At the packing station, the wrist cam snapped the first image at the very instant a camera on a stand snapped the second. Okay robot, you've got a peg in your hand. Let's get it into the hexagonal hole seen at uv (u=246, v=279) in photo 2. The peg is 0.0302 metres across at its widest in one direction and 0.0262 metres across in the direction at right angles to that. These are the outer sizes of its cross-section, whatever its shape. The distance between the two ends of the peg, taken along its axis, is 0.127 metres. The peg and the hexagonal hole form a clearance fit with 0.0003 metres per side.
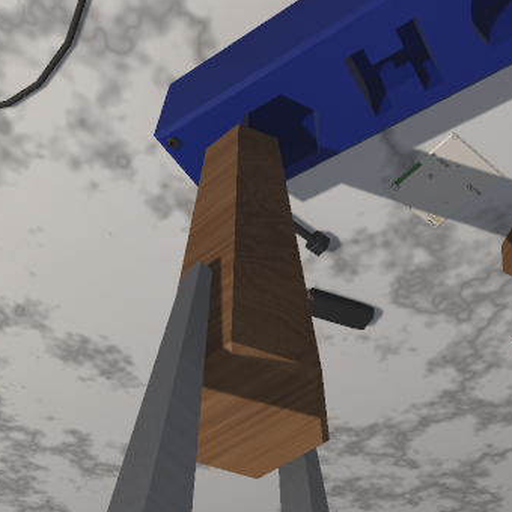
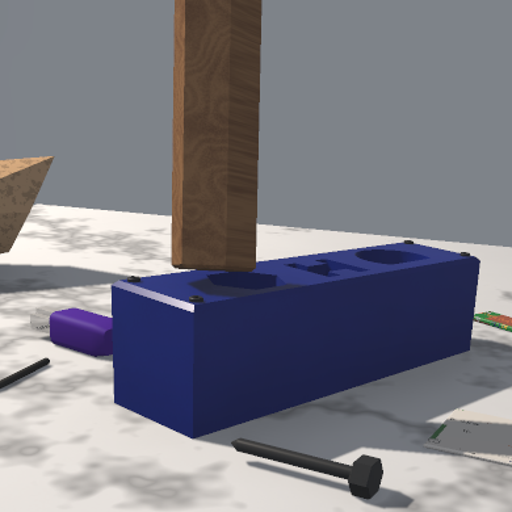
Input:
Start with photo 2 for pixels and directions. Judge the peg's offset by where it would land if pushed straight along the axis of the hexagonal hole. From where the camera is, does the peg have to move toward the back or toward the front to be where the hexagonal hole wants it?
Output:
back

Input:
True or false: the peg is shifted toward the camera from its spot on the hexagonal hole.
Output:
True

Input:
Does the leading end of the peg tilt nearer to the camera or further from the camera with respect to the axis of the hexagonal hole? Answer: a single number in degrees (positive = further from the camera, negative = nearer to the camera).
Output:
-13.8

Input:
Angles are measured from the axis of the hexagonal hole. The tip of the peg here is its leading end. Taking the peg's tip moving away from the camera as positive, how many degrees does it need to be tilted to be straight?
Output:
13.8°

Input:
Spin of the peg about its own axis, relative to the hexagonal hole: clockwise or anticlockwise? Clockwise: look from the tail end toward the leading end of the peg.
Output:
anticlockwise

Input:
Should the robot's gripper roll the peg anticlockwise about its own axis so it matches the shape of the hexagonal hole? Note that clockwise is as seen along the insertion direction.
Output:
no

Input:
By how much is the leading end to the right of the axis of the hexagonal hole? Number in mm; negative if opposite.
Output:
-11.9
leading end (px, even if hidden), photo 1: (244, 162)
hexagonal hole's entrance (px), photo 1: (281, 133)
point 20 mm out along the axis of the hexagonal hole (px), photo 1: (282, 163)
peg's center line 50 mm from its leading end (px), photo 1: (244, 219)
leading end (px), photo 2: (213, 270)
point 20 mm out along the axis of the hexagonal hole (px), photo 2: (248, 225)
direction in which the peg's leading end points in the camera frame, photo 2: [-0.04, 0.99, 0.10]
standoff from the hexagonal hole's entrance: 5.5 mm
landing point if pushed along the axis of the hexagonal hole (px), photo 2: (213, 285)
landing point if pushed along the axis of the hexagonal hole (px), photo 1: (245, 154)

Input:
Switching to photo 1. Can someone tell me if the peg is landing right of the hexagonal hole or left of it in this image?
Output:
It's landing left of it.

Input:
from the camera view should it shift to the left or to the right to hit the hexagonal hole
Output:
to the right

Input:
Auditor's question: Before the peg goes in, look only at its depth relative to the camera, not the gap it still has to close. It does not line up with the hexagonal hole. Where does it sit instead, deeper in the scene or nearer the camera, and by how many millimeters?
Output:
Deeper in the scene, 9.1 mm

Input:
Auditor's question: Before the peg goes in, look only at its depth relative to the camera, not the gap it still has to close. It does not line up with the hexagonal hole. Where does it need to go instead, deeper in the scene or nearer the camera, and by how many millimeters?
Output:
Nearer the camera, 9.1 mm
